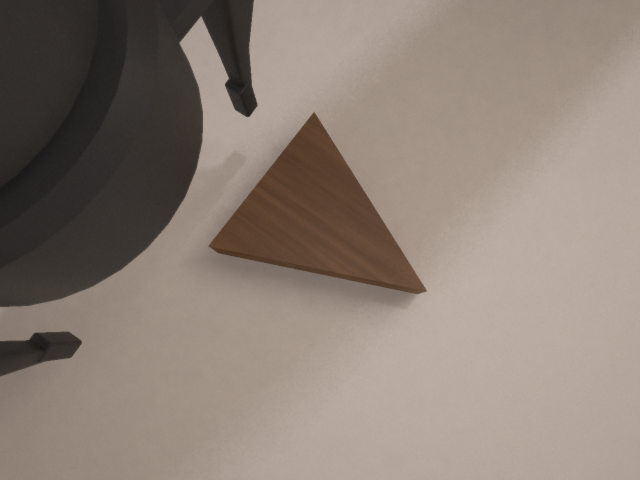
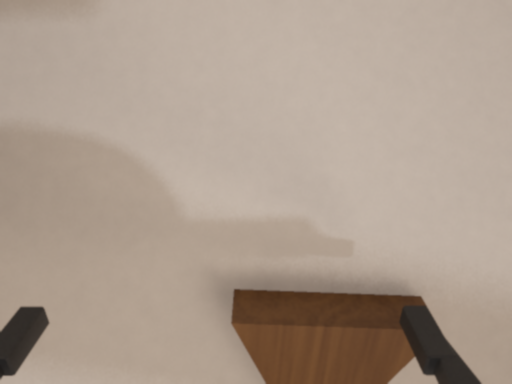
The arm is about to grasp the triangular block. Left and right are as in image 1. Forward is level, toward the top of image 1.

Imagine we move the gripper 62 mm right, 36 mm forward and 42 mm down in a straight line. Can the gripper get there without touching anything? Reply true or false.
false
